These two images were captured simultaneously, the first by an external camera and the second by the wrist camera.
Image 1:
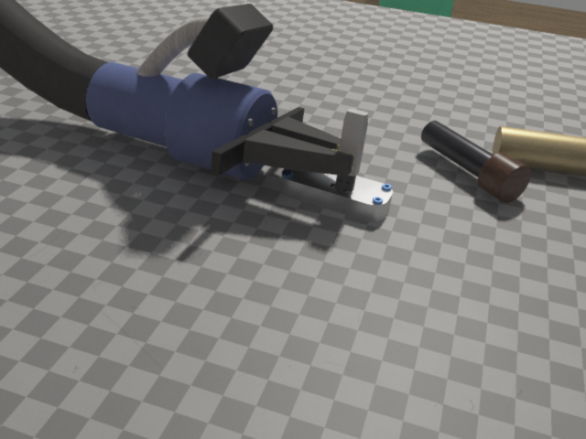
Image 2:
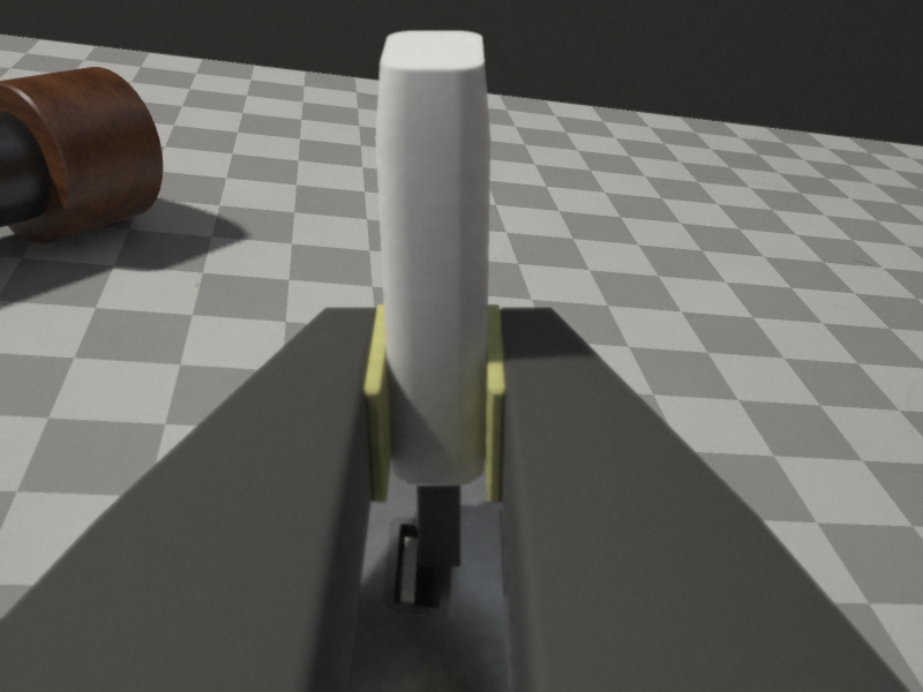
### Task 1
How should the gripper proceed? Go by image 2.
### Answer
Tilt the held part's back end 8.7° right, pivoting on its tip. Move the held part 2 mm left and 4 mm toward the camera. Then slide it straight in.
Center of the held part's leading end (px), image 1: (344, 188)
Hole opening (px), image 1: (339, 187)
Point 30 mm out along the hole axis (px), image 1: (344, 147)
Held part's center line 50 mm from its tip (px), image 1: (357, 115)
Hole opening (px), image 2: (418, 564)
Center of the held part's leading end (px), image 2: (440, 529)
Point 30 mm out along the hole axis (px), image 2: (461, 325)
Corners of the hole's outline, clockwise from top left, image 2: (400, 523), (441, 528), (439, 609), (393, 604)
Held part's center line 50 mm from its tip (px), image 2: (433, 80)
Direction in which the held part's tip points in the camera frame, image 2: [0.00, 0.85, 0.52]
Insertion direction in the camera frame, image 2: [-0.15, 0.85, 0.50]
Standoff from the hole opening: 1 mm
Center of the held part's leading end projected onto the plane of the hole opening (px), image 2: (438, 539)
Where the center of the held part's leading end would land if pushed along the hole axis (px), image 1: (343, 190)
